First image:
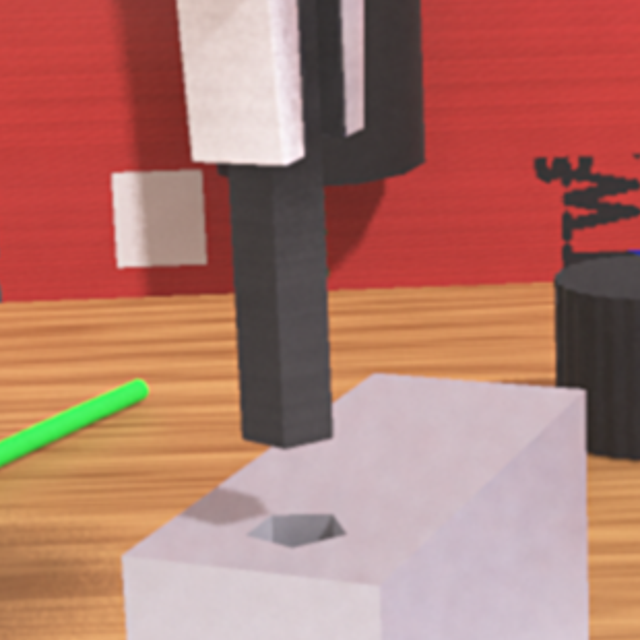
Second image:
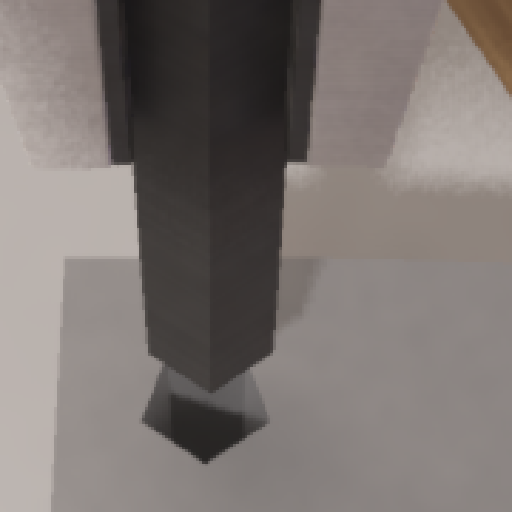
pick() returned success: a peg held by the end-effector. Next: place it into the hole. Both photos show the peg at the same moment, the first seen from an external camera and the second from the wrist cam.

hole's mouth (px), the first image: (297, 529)
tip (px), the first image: (288, 435)
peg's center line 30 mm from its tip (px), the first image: (277, 170)
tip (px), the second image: (210, 336)
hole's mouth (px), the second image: (205, 402)
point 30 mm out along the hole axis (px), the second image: (203, 217)
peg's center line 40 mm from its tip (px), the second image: (208, 21)
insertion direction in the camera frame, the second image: [0.00, 0.31, 0.95]
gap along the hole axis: 10.7 mm
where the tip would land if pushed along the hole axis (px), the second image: (211, 394)
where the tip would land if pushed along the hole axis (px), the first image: (293, 527)
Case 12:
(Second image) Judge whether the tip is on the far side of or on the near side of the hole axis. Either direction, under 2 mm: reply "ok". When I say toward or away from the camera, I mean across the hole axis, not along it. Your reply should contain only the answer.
ok
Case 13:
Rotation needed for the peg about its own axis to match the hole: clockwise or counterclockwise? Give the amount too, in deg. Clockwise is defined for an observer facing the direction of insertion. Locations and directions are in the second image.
clockwise, 0.8°
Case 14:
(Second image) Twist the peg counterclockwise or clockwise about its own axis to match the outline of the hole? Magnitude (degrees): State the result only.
clockwise, 0.8°
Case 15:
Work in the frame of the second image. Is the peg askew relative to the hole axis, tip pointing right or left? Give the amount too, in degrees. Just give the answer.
0.0°
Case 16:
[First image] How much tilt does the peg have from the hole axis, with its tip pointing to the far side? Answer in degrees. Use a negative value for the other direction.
0.0
